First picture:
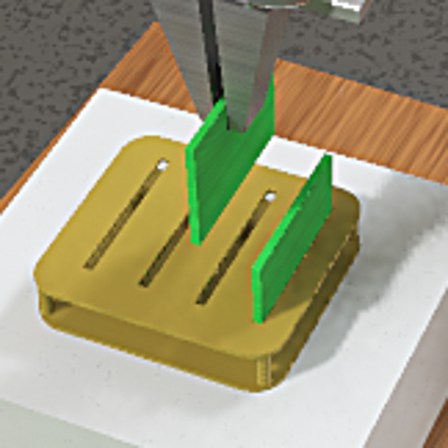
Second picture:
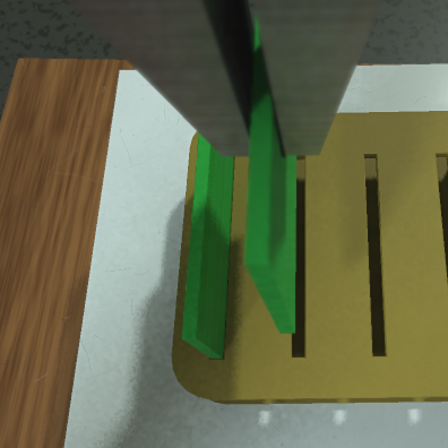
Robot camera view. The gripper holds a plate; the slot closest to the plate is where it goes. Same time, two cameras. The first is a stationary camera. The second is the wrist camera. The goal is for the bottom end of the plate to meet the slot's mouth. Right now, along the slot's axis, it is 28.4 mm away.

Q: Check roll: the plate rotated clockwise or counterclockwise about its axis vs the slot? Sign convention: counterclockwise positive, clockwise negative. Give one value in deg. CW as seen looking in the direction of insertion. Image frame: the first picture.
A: 0
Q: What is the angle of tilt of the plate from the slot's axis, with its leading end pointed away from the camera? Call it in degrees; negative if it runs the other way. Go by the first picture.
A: 0
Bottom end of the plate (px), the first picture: x=234, y=186
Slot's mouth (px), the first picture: x=237, y=245
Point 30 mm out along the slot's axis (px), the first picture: x=234, y=182
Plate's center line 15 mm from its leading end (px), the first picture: x=233, y=154
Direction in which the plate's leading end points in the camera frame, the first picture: [0.03, 0.67, 0.74]
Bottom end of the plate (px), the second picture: x=289, y=202
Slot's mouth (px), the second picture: x=298, y=249
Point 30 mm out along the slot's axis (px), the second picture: x=289, y=200
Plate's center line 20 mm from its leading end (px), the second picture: x=280, y=153
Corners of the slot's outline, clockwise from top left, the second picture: x=293, y=156, x=305, y=155, x=304, y=357, x=291, y=357
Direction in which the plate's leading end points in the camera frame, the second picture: [0.01, 0.30, 0.95]
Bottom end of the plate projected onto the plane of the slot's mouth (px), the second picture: x=298, y=249
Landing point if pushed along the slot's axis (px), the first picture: x=237, y=245
